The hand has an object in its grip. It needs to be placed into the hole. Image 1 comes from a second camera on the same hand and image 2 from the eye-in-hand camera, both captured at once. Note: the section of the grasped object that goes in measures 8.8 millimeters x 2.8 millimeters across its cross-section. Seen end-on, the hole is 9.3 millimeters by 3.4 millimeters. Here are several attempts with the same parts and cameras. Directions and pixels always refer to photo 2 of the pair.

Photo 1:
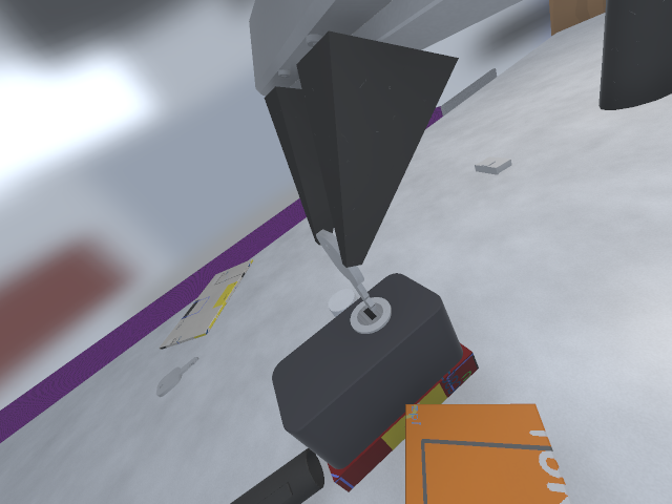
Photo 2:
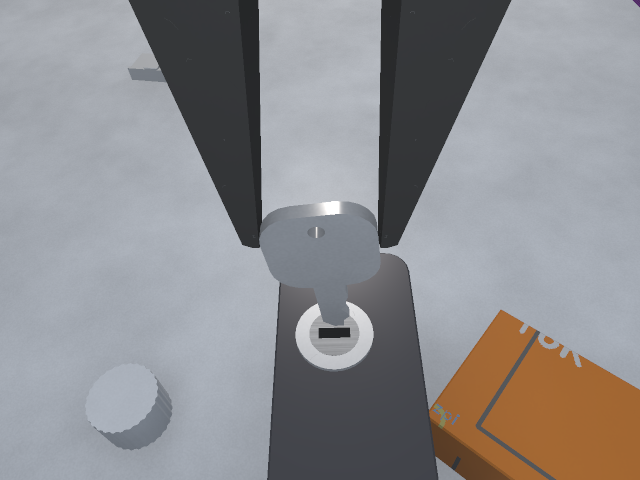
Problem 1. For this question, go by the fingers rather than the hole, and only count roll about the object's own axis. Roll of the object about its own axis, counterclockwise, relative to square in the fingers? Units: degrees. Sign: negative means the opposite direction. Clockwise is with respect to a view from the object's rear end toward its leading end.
0
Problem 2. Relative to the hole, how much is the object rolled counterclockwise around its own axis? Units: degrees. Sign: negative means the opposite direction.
0
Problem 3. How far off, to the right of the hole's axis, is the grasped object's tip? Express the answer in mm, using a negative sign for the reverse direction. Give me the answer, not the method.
2
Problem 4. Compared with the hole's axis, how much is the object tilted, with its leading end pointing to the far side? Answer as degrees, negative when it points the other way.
0
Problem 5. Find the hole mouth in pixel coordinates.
(334, 332)
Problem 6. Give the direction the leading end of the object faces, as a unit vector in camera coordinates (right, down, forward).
[0.15, 0.62, 0.77]

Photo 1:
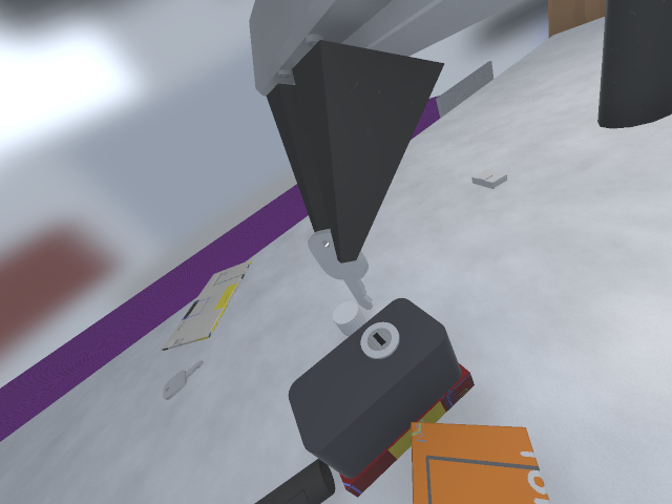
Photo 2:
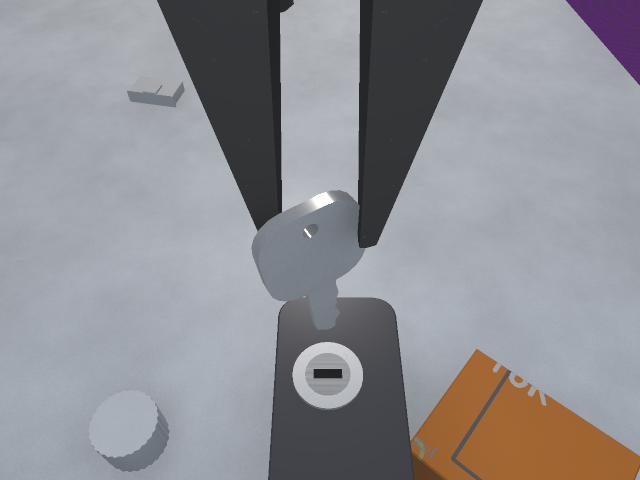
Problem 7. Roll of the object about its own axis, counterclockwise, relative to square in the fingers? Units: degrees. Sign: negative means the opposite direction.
29
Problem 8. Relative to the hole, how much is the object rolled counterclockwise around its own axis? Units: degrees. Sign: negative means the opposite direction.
29
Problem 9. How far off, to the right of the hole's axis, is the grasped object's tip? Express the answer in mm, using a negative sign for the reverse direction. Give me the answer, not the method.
0
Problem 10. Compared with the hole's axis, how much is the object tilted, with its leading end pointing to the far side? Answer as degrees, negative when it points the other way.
0
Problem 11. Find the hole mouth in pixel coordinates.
(327, 373)
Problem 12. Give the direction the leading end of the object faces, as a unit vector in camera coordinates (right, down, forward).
[0.13, 0.64, 0.76]

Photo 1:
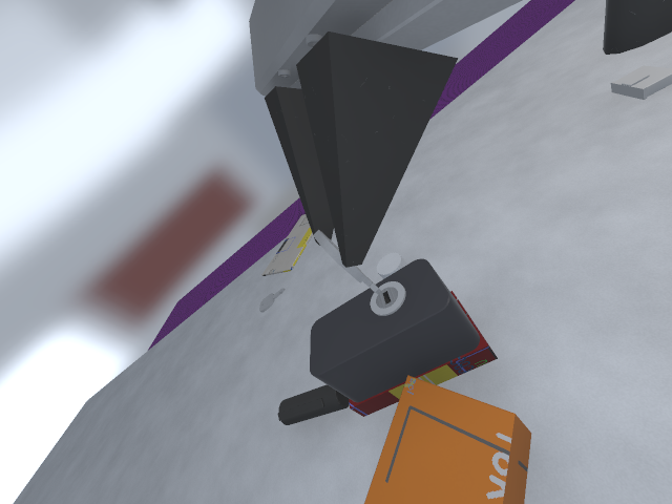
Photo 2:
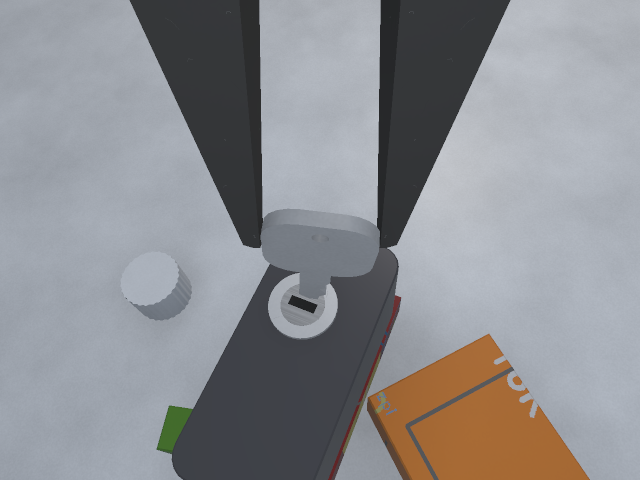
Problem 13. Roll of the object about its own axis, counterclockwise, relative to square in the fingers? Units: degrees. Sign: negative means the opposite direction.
-6
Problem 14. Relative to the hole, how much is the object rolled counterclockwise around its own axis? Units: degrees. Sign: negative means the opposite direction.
18
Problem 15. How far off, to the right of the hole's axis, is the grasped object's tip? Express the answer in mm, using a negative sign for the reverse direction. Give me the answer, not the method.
4
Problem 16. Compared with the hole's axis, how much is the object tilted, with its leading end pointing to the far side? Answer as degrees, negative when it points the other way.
5
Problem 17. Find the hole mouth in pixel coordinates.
(302, 304)
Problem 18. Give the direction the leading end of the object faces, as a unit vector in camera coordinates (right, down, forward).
[-0.05, 0.43, 0.90]

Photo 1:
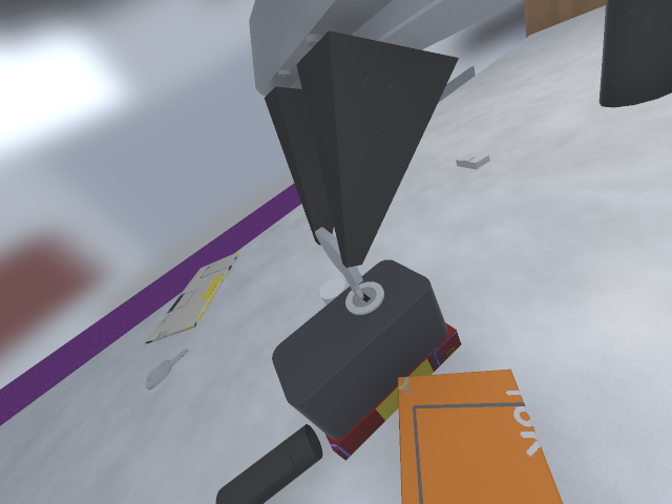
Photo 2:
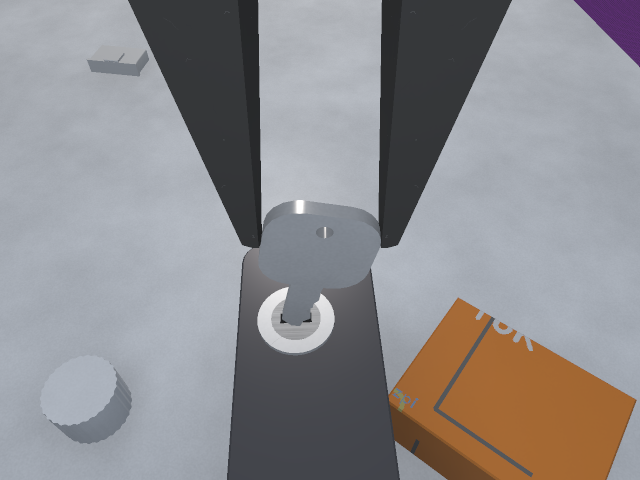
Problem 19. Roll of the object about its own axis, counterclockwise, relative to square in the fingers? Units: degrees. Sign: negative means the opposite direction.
0
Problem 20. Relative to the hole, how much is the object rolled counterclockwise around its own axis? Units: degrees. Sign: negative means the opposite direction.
-3
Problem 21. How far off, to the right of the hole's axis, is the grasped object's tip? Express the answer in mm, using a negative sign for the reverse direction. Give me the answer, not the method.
0
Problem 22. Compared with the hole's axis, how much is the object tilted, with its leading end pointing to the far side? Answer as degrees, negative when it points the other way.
2
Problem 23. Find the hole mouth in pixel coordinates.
(295, 317)
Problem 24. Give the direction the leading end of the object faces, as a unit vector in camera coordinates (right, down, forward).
[-0.19, 0.62, 0.76]

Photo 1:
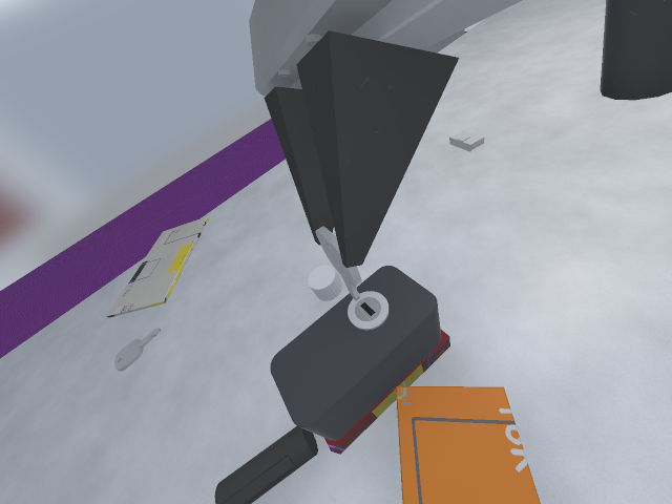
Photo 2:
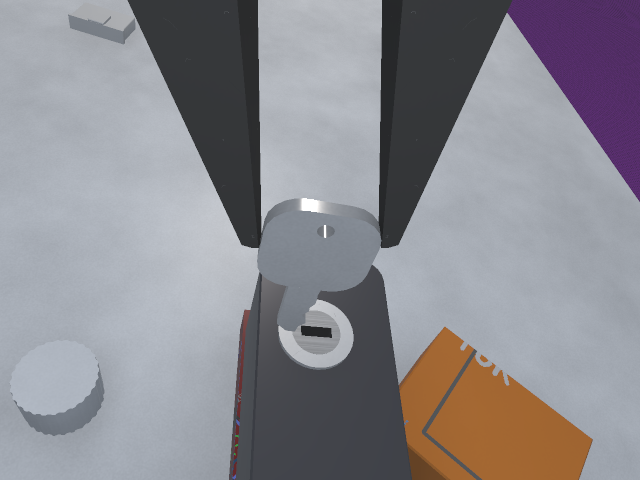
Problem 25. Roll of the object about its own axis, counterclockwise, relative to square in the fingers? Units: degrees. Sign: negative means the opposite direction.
1
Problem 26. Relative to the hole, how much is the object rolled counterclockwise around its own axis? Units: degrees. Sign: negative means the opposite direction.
-2
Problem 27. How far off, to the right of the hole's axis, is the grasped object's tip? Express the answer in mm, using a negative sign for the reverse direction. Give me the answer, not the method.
-8
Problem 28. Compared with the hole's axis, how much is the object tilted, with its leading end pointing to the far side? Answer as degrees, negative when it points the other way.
-2
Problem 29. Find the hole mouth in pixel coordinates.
(316, 331)
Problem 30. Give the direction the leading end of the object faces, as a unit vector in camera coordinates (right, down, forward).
[-0.23, 0.66, 0.72]
